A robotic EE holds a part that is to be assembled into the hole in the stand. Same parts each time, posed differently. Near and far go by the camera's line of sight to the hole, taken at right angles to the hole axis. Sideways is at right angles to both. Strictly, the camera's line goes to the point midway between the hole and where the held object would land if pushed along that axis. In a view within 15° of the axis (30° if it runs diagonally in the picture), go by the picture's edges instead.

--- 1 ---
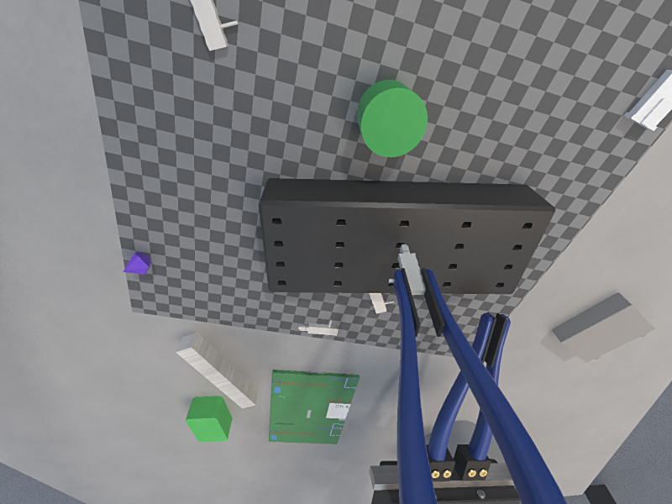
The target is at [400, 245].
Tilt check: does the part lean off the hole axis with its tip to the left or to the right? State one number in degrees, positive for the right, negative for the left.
3

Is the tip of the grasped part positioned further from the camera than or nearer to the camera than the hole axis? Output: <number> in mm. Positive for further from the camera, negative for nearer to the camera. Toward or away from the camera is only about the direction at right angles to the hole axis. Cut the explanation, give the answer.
-3

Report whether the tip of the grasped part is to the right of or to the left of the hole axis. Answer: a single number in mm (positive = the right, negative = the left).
2

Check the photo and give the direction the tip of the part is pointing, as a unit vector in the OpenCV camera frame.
[-0.03, -0.70, 0.71]

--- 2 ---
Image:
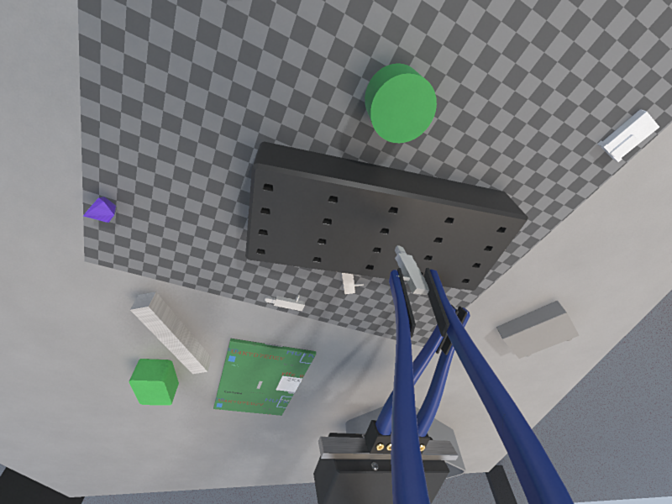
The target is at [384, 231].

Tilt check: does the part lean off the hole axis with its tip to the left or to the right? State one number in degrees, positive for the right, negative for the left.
-7

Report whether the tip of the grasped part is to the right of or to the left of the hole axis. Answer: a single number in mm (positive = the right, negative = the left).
4

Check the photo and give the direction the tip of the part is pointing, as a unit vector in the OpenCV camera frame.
[-0.20, -0.66, 0.72]

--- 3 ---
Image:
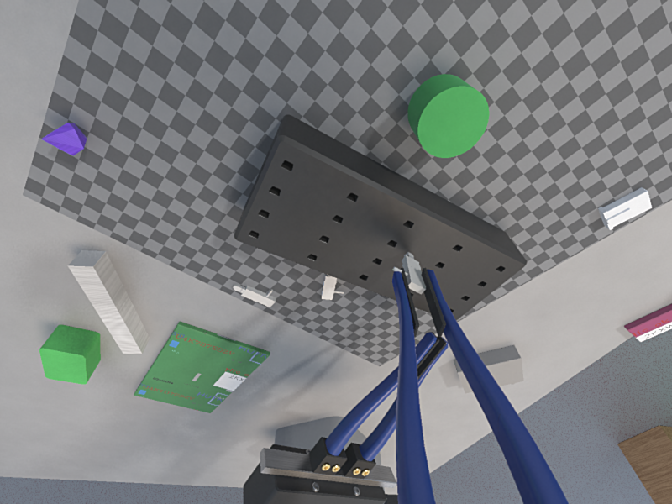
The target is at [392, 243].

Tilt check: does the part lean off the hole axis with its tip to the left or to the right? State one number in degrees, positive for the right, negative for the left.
3

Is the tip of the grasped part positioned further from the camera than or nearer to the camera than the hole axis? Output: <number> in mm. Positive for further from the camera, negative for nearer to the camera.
8

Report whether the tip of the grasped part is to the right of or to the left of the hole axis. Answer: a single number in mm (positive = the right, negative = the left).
7

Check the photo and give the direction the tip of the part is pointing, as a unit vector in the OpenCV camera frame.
[0.09, -0.49, 0.87]
